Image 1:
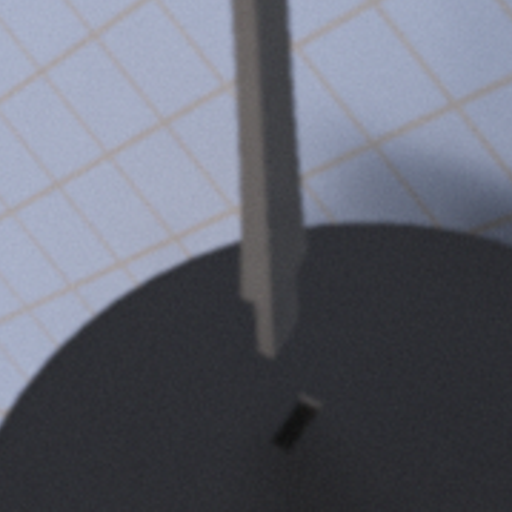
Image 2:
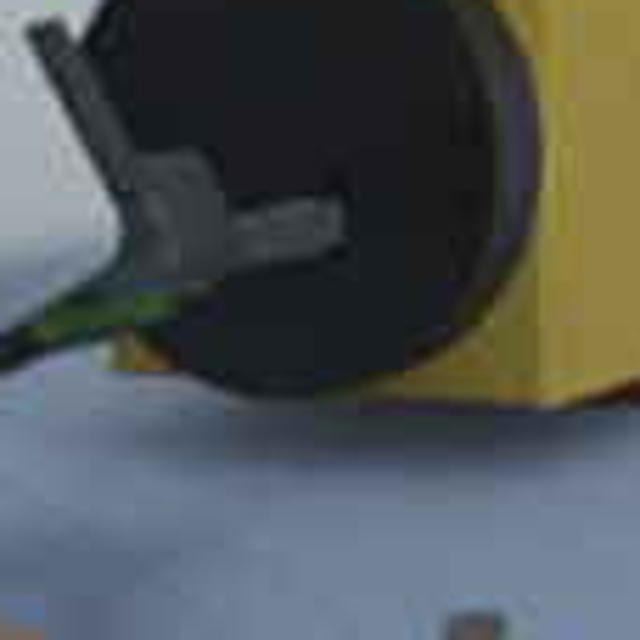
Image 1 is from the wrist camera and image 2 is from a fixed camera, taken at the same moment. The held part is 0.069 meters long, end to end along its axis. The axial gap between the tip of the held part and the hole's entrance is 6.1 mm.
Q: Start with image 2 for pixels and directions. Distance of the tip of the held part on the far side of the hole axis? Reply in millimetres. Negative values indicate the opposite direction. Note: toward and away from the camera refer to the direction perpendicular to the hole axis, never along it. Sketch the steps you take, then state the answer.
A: Image 2: tip at x=338, y=222, hole at x=337, y=197
Image 1: tip at x=278, y=337, hole at x=294, y=422
Let g be the gap along the axis, d the offset away from image 2's camera, and s the offset downward in image 2
s ≈ 3.2 mm
In image 2 it looks 0.5 mm out along the axis: 0.44 g + 0.9 d - 0.01 s = 0.5
In image 1 it looks 6.8 mm out along the axis: 0.62 g - 0.29 d + 0.73 s = 6.8
Solving: g = 6.1 mm, d = -2.4 mm
Final answer: -2.4
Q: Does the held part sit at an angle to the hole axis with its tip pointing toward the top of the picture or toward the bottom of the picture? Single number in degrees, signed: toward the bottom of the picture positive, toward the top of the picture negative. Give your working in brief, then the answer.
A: Tip at x=338, y=222
20 mm back along its center line: x=269, y=236
If it were straight, that would be at x=269, y=236
The difference has a component of 0.0 px toward the top of the picture
At about 7.97 px/mm, that's 0.0 / 7.97 = 0.0 mm
Its back end leans asin(0.0 / 20) = 0° that way
Final answer: 0
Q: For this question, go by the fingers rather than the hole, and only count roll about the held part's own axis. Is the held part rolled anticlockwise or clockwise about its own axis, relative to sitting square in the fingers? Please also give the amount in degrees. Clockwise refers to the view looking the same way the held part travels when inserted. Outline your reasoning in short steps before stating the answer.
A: Across its tip, its midline runs from x=336, y=205 to x=339, y=239
Square in the fingers, that would run from x=330, y=207 to x=346, y=237
So it's rolled about 27° clockwise
Final answer: 27° clockwise
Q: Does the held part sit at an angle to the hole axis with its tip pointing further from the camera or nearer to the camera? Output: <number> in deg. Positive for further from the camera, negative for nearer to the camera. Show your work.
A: Tip at x=338, y=222
20 mm back along its center line: x=269, y=236
If it were straight, that would be at x=269, y=236
The difference has a component of 0.0 px further from the camera
At about 7.09 px/mm, that's 0.0 / 7.09 = 0.0 mm
Its back end leans asin(0.0 / 20) = 0° that way
Final answer: 0
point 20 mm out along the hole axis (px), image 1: x=286, y=253
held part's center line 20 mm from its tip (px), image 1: x=269, y=161
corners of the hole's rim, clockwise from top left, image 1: x=300, y=396, x=319, y=406, x=288, y=448, x=269, y=439
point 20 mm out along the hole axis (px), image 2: x=269, y=209
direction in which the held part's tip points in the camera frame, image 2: [0.48, -0.08, 0.87]
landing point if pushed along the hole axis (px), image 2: x=358, y=218
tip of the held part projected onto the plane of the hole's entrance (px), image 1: x=281, y=385
